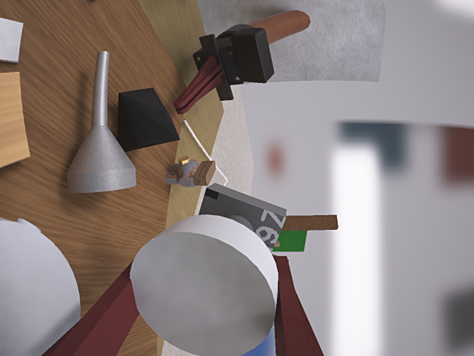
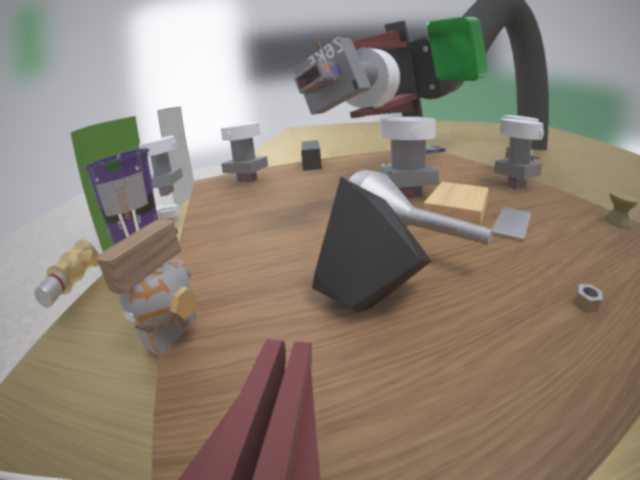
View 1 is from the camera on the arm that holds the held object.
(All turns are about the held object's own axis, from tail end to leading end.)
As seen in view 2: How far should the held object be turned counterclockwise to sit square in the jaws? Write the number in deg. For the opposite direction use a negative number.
-17
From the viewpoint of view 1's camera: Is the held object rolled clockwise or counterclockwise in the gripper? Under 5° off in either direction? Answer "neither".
Clockwise
